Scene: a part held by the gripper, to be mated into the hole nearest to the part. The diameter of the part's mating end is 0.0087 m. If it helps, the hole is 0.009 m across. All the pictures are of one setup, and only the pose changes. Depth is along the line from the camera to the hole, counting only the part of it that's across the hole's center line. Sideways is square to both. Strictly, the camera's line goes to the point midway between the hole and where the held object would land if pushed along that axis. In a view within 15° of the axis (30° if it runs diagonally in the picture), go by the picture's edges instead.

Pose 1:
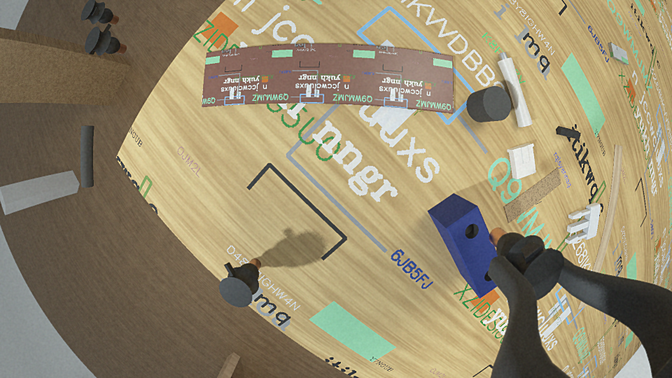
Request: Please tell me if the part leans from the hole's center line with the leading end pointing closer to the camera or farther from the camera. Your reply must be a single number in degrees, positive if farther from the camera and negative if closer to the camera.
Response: 1

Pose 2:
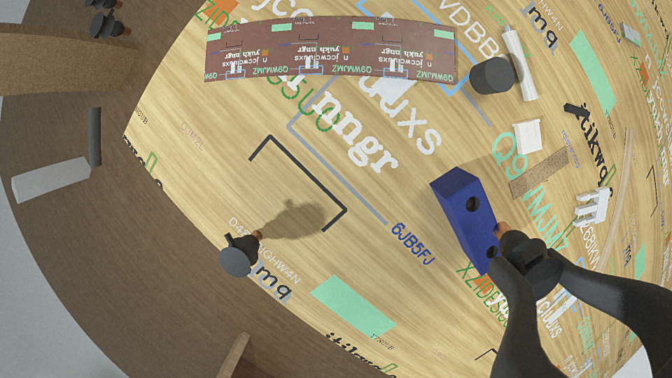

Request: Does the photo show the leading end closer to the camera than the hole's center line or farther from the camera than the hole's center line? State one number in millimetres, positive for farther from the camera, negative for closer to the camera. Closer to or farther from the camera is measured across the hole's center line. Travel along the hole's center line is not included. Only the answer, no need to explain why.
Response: 8.4

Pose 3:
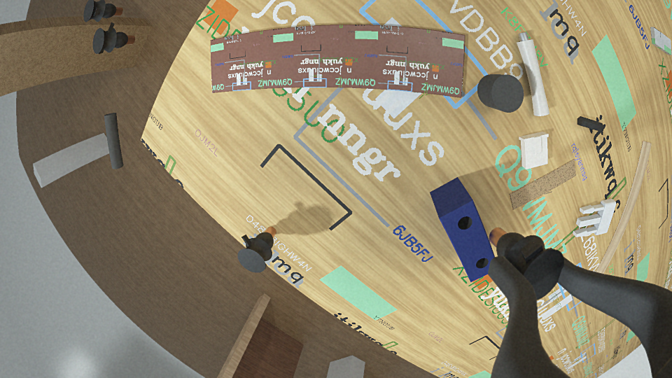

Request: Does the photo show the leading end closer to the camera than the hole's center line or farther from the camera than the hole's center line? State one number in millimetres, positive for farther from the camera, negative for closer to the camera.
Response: -1.9

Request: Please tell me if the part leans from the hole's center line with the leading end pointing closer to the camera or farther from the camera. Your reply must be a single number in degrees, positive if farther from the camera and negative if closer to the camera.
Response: 5

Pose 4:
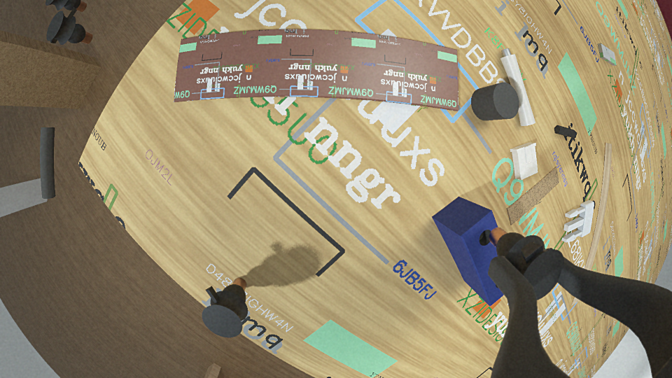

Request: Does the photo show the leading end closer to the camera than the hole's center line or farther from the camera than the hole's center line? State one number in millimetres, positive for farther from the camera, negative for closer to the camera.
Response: -3.2

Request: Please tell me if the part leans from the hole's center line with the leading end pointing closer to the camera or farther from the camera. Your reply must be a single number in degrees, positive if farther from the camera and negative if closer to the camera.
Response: 7

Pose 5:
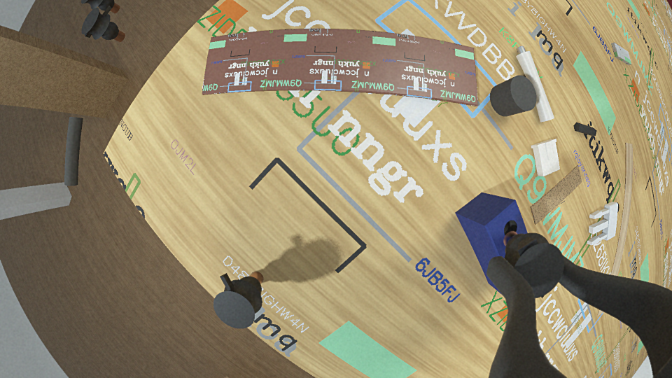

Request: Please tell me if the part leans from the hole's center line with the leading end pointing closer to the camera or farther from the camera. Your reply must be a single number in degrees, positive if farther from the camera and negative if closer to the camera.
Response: 19

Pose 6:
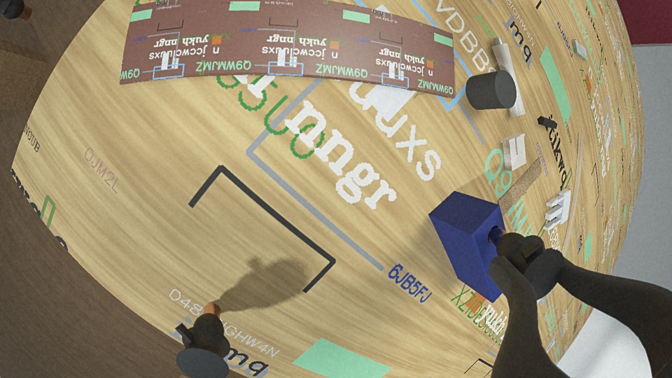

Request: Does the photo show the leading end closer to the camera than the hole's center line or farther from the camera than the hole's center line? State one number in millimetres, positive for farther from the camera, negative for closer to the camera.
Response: 0.0

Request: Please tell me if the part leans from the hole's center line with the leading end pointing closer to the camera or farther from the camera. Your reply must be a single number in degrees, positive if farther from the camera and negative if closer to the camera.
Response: 18

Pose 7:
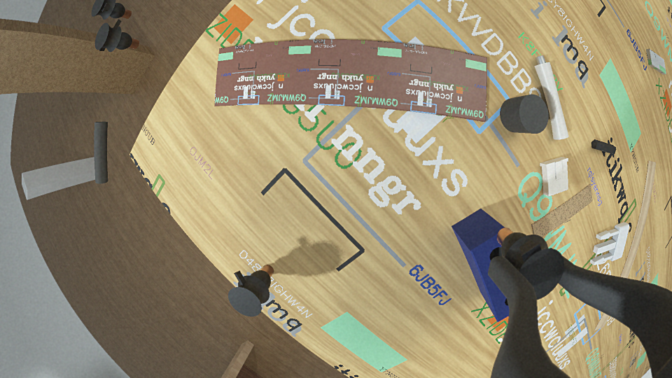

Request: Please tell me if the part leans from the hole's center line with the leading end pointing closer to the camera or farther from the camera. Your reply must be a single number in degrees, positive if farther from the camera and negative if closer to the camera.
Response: 5

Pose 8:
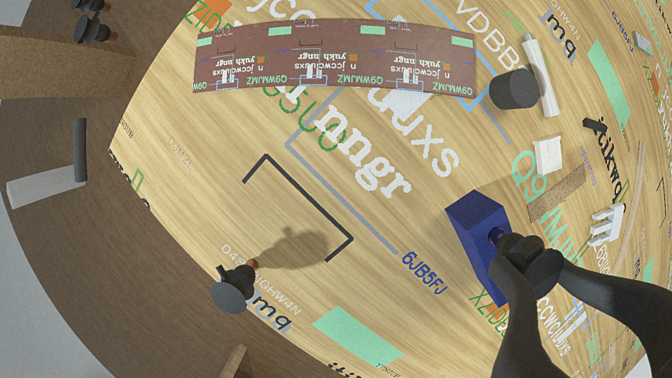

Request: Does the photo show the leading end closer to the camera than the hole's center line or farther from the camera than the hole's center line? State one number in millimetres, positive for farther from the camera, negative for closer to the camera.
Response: 0.0

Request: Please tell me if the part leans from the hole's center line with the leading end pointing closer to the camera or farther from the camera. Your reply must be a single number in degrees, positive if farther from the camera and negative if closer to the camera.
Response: 0
